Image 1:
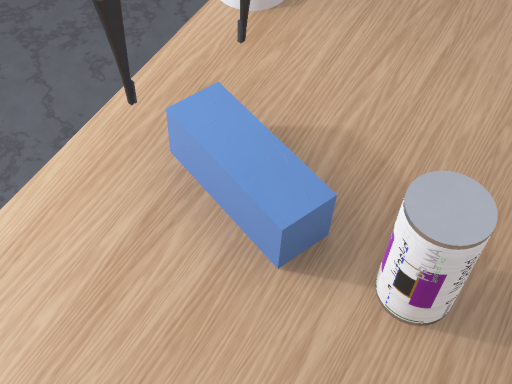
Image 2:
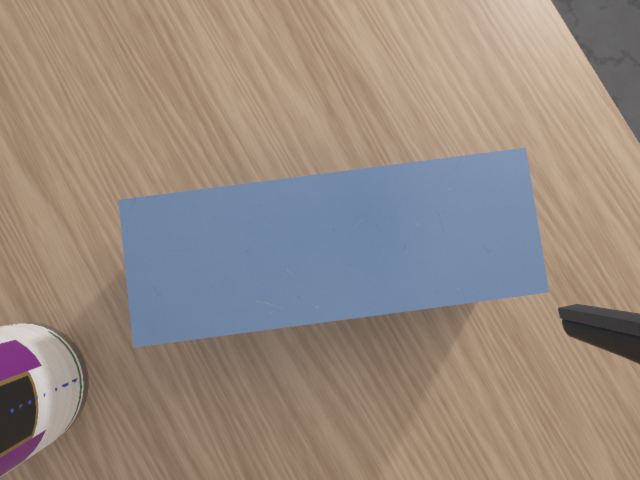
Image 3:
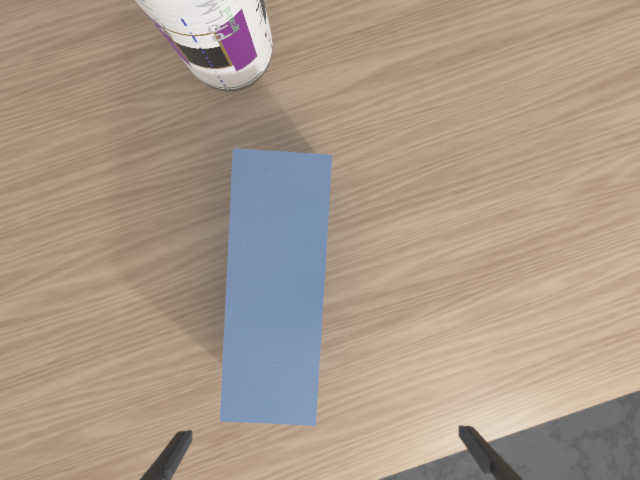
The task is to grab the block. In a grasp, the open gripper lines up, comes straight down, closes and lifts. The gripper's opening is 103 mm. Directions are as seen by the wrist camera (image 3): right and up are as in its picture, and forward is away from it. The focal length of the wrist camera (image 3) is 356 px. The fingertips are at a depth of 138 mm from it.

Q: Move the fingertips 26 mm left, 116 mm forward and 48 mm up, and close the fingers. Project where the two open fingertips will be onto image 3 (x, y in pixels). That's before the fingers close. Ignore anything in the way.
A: (213, 278) and (358, 277)

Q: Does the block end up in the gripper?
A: Yes
